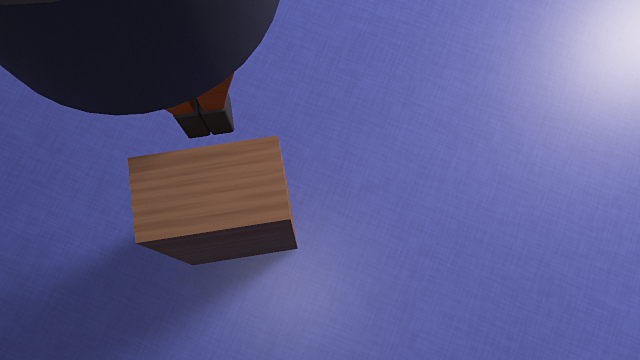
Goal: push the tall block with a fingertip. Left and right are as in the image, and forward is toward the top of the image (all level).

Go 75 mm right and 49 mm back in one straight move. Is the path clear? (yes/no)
no
